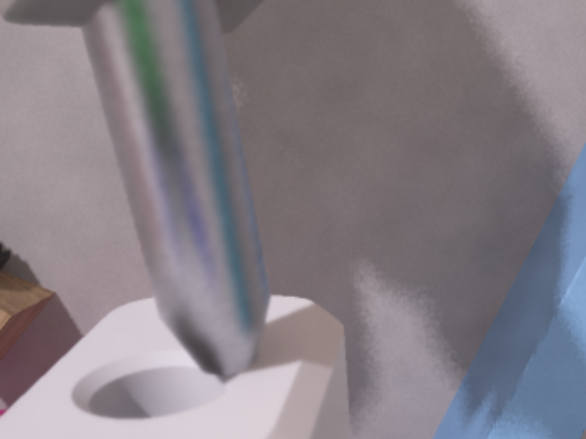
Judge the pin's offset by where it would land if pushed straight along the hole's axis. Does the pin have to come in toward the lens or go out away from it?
in

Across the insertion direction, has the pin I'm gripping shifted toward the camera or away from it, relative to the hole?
It has shifted away from the camera.

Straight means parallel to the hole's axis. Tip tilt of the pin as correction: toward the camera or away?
As correction, the tip should be tilted 5° toward the camera.

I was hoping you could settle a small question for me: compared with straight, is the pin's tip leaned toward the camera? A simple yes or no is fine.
No

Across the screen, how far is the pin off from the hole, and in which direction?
6 mm to the right

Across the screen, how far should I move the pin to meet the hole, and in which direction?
6 mm to the left

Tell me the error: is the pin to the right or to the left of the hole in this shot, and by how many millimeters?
To the right, 6 millimeters

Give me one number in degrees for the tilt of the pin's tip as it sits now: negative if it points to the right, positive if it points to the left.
-5°

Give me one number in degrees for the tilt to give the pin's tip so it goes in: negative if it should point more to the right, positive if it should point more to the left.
+5°

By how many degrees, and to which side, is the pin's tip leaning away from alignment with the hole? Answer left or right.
5 degrees, right
